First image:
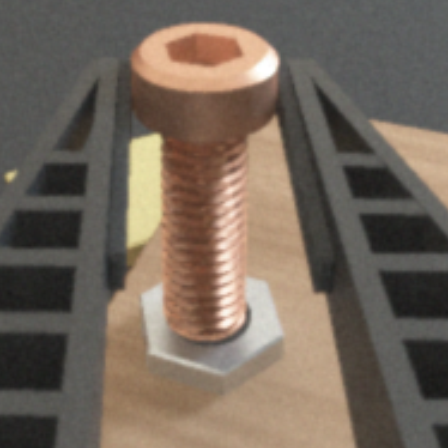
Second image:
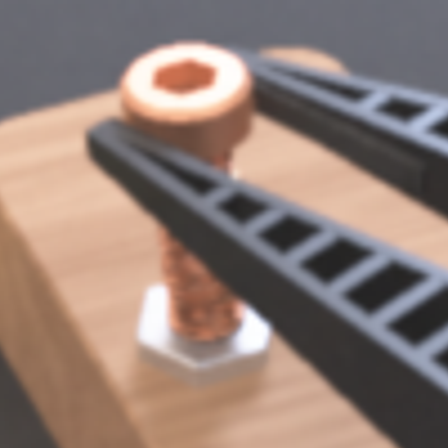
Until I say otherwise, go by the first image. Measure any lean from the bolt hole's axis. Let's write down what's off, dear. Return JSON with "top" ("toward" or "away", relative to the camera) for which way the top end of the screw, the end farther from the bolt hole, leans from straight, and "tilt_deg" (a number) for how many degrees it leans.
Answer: {"top": "away", "tilt_deg": 5.5}

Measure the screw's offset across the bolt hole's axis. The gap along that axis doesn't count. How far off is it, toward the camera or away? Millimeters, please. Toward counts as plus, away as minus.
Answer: +0.8 mm

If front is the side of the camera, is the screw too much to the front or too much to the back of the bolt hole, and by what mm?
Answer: Too much to the front, 0.8 mm.

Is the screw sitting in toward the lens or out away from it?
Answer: in

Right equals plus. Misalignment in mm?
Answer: -0.8 mm

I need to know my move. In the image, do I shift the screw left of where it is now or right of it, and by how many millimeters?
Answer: Right of it, 0.8 mm

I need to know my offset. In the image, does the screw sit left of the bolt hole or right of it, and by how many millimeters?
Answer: Left of it, 0.8 mm
